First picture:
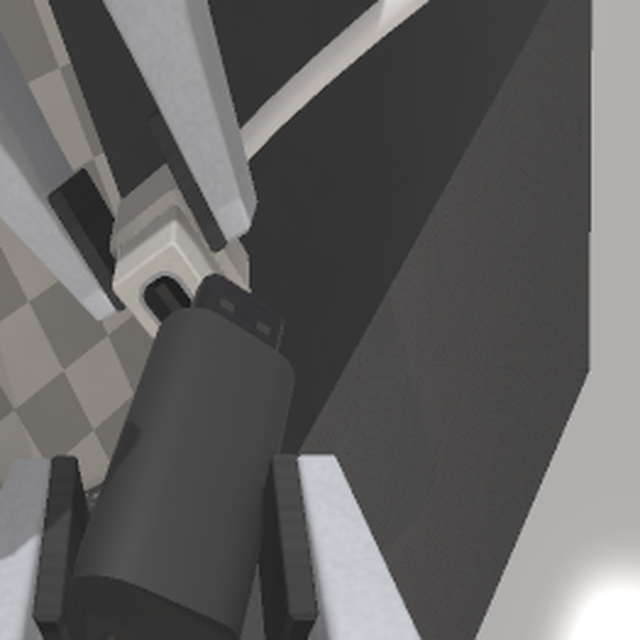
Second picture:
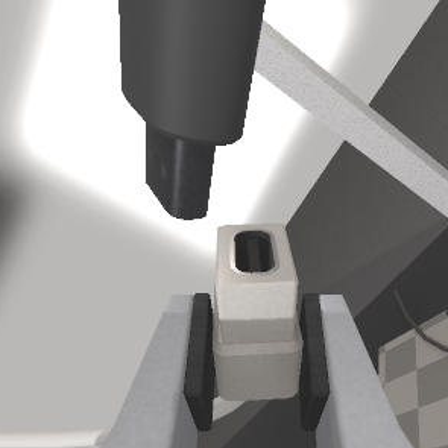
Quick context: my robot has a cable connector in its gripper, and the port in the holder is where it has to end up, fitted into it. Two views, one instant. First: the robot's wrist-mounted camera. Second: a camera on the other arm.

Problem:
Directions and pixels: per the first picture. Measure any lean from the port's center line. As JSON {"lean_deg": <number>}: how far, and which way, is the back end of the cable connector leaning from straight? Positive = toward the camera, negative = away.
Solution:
{"lean_deg": -7}

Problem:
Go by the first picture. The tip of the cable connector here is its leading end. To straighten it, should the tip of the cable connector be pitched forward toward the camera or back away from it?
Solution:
The tip should be pitched back away from the camera.

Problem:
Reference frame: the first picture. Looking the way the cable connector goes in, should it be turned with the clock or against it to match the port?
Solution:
With it

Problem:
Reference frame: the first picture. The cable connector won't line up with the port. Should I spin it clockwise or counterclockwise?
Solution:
Spin it 25° clockwise.

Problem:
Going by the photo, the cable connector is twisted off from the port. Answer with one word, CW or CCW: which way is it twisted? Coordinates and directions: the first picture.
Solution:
CCW

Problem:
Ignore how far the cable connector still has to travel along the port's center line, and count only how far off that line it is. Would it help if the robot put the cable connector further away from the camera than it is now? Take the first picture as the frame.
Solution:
Yes

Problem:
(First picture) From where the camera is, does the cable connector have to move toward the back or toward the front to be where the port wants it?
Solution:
back

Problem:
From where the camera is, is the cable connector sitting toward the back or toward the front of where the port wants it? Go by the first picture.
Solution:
front

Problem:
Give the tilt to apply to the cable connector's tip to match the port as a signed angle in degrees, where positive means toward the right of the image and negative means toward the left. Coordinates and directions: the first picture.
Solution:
-11°

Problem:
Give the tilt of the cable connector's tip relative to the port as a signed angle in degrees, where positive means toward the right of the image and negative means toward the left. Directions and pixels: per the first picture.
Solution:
+11°

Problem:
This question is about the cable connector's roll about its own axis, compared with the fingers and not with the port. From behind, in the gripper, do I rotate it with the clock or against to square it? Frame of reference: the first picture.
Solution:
against

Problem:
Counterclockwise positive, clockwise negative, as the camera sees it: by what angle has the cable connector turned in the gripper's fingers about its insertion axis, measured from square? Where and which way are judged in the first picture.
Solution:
-27°

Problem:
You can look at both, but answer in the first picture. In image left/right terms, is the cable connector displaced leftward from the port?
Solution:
No

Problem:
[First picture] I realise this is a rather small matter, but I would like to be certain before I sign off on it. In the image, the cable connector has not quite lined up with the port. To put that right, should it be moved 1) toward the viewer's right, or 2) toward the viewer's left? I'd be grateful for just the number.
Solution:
2
